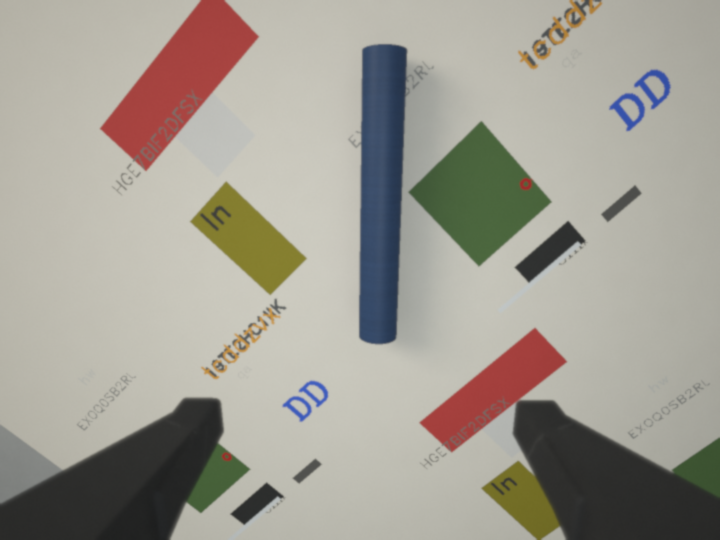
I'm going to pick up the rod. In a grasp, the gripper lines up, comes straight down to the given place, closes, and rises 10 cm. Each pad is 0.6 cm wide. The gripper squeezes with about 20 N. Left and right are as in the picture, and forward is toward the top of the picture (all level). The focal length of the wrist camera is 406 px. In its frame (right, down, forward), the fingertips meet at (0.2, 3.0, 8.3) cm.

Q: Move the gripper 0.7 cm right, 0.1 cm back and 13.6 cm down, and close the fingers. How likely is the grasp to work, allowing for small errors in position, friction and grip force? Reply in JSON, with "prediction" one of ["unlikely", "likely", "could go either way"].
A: {"prediction": "unlikely"}

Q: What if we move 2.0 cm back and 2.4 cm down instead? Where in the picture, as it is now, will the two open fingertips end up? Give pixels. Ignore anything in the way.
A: (259, 427) and (475, 429)
